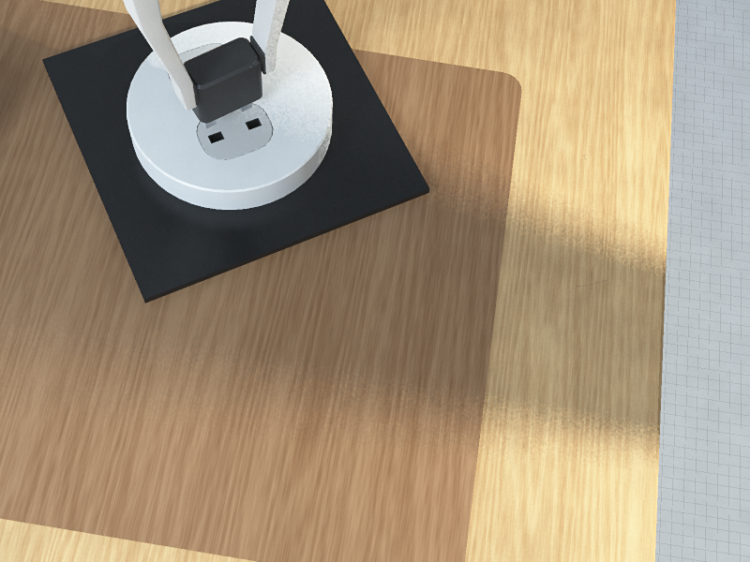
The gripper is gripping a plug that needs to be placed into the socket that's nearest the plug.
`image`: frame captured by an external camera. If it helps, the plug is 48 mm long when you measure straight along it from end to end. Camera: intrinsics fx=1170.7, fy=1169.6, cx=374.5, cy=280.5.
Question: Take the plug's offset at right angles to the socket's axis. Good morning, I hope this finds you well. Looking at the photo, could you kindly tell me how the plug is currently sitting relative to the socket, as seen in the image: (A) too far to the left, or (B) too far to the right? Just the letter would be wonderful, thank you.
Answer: A
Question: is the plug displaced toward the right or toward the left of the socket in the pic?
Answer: toward the left
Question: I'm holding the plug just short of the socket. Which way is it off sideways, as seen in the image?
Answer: Left.
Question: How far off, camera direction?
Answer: 5.0 mm too far from the camera.
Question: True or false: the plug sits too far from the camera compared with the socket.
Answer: True
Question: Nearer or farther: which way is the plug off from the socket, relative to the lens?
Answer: Farther
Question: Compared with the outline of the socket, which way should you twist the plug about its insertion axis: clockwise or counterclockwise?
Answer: Twist it clockwise.
